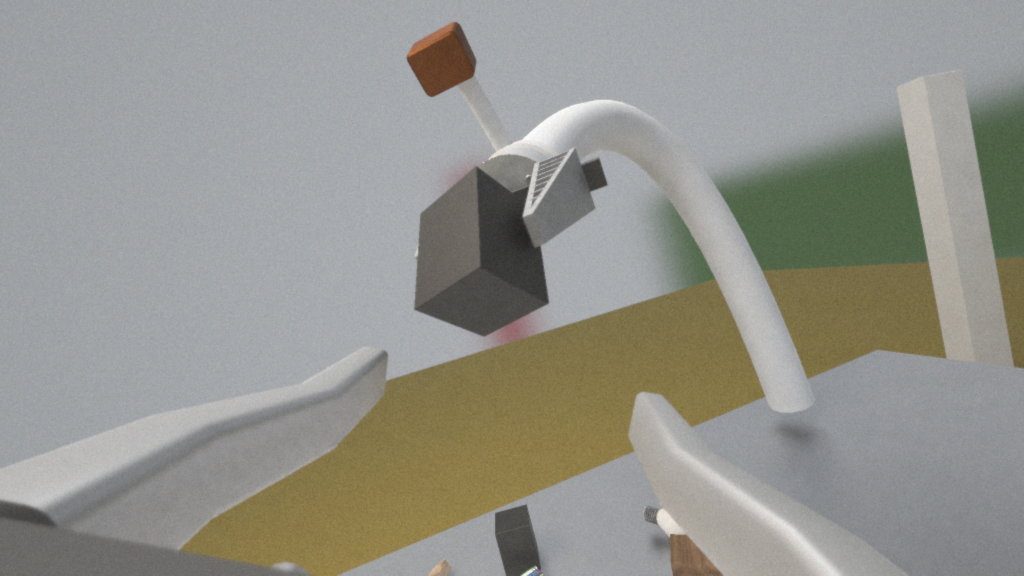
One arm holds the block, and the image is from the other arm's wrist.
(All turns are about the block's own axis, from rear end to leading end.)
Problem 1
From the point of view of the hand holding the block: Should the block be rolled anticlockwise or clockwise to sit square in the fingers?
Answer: anticlockwise
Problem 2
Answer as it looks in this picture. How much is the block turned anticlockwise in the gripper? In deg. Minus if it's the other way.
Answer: +20
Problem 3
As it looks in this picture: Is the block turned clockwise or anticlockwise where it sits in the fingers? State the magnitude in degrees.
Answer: 20° anticlockwise
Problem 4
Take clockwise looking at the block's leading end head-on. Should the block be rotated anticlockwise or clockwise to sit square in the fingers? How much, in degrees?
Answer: 20° clockwise
